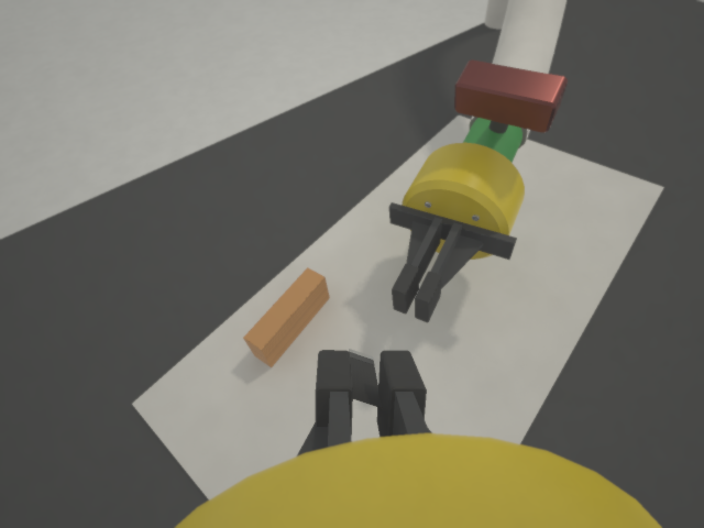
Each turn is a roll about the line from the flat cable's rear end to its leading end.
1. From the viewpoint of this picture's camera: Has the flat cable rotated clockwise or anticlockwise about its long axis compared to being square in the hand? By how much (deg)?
Clockwise, 18°
